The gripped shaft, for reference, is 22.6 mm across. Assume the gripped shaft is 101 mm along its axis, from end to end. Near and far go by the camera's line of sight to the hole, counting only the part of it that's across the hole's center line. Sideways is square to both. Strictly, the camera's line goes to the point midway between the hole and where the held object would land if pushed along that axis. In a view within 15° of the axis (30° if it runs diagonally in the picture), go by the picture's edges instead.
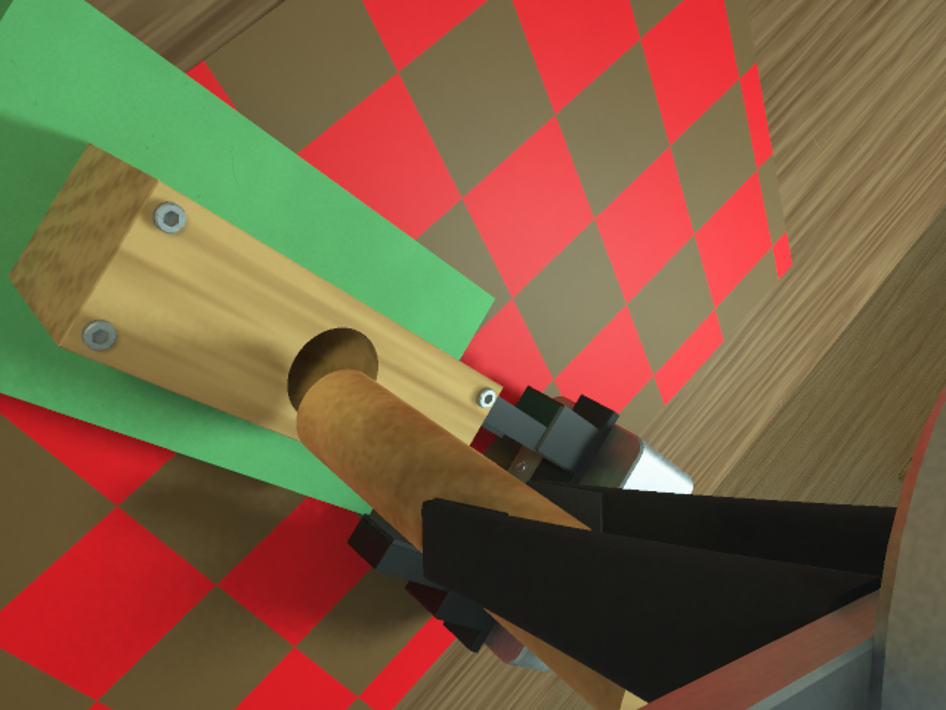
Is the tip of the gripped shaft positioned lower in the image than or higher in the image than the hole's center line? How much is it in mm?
6.6 mm lower
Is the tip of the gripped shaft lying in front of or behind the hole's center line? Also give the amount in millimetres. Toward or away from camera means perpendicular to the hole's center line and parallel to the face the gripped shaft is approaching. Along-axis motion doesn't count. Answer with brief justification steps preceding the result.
Leading end at (338, 413), hole at (334, 376)
Gap along the axis ≈ 12.7 mm
Pushed straight in, it lands at (314, 393)
Its miss has a component of 5.2 px toward the viewer
Scale that way ≈ 3.18 px/mm
Offset = 5.2 / 3.18 = 1.6 mm
Answer: 1.6 mm in front
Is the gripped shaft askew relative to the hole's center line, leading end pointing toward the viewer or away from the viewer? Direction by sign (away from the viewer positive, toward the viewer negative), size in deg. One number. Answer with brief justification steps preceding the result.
If it were straight, the gripped shaft would be seen about 39° from end-on
It's seen about 39° from end-on
Its rear end leans 39 - 39 = 0°
Answer: 0
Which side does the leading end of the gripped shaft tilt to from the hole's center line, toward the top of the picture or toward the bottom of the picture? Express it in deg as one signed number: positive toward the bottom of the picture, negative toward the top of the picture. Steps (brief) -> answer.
Leading end at (338, 413)
30 mm back along its center line: (408, 467)
If it were straight, that would be at (407, 467)
The difference has a component of 0.0 px toward the top of the picture
At about 4.71 px/mm, that's 0.0 / 4.71 = 0.0 mm
Its rear end leans asin(0.0 / 30) = 0° that way
Answer: 0
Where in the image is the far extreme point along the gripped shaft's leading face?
(367, 433)
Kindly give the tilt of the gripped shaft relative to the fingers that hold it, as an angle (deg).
20
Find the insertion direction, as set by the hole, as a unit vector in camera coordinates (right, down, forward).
[-0.61, -0.33, 0.72]
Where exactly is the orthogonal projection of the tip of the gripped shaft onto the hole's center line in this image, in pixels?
(359, 394)
